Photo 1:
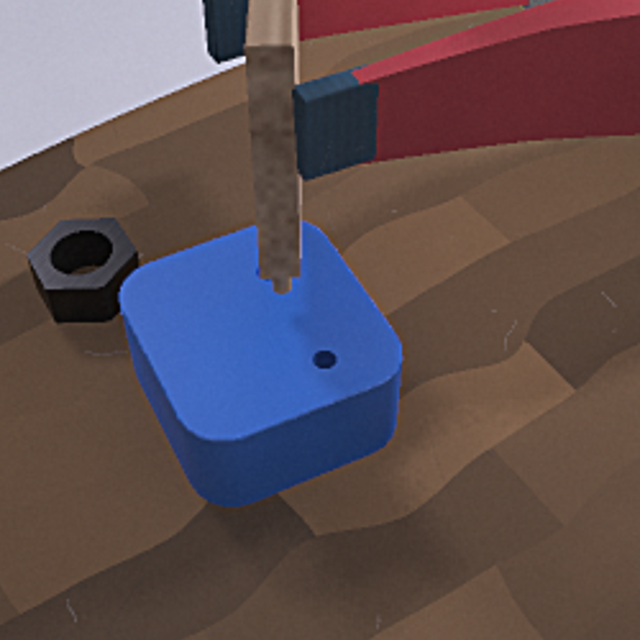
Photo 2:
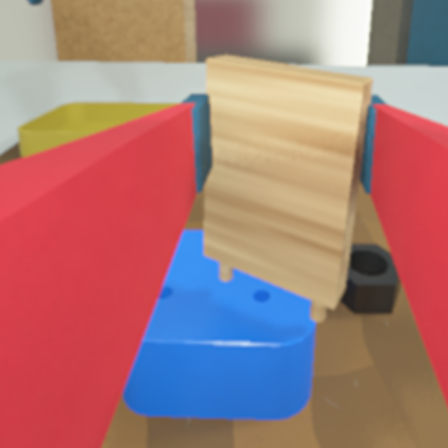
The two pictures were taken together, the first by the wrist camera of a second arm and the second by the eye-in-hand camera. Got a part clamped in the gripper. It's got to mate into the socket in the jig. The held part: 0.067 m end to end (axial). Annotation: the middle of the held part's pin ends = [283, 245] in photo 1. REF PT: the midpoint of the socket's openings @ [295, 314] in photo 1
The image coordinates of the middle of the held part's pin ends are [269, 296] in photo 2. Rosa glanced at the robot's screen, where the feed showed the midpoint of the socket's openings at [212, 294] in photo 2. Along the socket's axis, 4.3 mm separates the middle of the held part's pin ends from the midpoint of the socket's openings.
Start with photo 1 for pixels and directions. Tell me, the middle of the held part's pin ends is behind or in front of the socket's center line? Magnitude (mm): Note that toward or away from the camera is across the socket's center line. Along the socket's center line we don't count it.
18 mm behind
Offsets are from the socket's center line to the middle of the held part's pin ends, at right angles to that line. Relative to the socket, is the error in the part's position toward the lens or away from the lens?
Away from the lens
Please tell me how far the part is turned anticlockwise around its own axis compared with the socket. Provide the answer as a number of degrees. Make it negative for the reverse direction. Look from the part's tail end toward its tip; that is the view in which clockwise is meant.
-26
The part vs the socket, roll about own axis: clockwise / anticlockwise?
Clockwise
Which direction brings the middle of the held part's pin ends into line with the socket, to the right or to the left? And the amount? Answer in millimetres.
2 mm right
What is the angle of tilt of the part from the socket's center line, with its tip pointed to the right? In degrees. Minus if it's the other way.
0
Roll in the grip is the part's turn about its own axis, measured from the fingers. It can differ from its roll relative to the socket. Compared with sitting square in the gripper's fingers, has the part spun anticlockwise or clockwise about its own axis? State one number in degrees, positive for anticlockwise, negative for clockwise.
-26
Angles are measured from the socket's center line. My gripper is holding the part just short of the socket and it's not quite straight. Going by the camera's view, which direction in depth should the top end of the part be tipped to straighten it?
Toward the camera
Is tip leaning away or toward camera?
toward
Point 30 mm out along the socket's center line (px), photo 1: [291, 217]
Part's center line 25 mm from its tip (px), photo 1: [279, 161]
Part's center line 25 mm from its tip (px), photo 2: [274, 221]
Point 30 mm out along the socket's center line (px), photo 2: [211, 206]
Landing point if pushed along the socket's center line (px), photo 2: [268, 309]
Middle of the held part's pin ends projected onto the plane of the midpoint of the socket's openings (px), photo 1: [283, 257]
